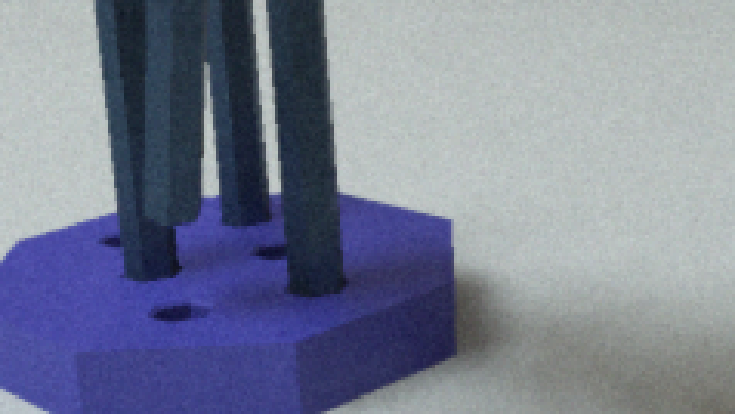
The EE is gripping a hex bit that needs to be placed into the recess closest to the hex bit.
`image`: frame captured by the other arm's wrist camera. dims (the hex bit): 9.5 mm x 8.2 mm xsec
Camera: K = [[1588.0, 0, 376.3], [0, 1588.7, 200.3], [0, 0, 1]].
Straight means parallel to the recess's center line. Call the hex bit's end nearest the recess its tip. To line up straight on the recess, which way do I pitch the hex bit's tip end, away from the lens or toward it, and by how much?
Toward the lens, 8°
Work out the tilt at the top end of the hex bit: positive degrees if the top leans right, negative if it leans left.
+7°
